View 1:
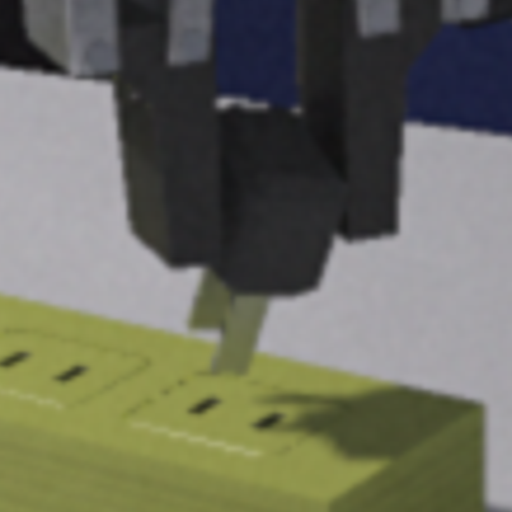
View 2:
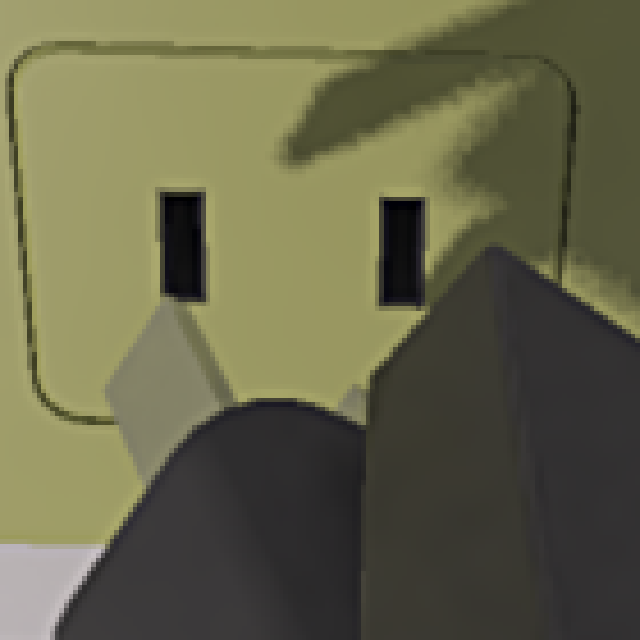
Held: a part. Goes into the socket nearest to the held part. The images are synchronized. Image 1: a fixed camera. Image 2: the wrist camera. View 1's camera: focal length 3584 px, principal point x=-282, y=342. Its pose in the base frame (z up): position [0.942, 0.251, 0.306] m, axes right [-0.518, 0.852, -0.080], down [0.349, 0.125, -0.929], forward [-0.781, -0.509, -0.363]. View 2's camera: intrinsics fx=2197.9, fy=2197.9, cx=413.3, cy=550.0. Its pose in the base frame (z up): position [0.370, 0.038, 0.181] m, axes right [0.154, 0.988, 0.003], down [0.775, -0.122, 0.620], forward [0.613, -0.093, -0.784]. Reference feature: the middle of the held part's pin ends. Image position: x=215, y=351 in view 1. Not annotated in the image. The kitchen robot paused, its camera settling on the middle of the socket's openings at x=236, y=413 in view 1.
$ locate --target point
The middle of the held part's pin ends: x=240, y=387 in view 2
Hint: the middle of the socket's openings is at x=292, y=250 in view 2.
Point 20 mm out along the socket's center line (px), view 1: x=232, y=301
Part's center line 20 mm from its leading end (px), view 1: x=246, y=250
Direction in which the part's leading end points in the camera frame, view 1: [-0.18, 0.82, 0.54]
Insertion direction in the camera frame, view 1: [0.08, 0.93, 0.36]
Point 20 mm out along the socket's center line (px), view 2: x=276, y=452
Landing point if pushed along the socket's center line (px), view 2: x=251, y=278
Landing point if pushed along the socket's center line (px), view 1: x=217, y=414
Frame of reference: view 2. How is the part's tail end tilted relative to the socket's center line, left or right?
Right
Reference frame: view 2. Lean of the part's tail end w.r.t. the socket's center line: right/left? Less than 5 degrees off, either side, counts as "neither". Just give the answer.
Right
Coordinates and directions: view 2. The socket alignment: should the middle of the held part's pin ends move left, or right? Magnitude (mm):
2.2 mm right
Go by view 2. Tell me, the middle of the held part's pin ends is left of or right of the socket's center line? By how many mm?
2.2 mm left
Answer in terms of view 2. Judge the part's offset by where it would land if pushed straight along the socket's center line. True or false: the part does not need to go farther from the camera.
True
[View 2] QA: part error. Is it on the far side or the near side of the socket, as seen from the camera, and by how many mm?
Far side, 2.1 mm
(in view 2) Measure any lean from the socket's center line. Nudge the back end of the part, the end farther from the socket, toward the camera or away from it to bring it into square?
Away from it
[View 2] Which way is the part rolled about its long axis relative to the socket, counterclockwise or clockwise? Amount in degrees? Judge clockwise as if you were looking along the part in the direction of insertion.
35.2 degrees clockwise
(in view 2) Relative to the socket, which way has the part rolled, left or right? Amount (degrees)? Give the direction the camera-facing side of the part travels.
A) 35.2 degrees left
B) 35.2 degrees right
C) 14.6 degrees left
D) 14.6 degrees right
B
